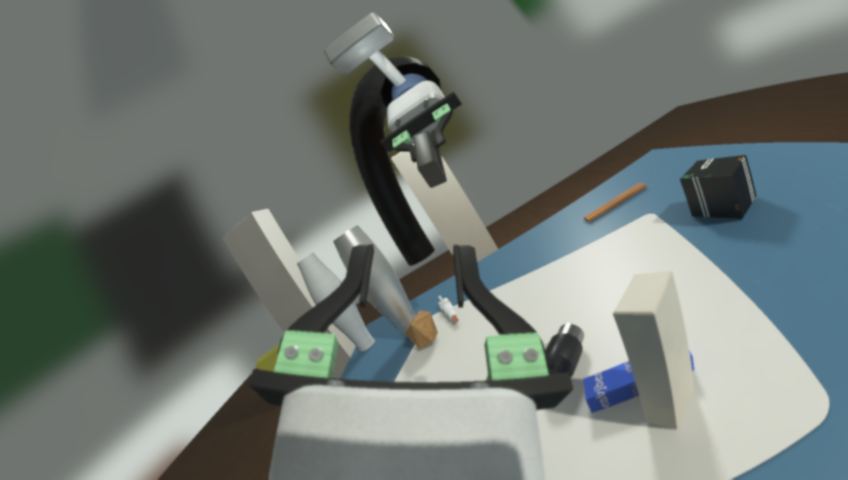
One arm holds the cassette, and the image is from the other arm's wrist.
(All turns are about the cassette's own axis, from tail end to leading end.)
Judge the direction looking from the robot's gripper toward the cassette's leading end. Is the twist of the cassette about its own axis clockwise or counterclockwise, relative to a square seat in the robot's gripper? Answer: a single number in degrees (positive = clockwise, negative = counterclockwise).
-7.1
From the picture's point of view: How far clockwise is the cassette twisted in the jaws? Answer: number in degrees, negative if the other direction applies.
+7.1
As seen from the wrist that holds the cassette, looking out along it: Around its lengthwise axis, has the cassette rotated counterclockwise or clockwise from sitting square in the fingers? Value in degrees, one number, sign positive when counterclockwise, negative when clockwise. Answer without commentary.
+7.1
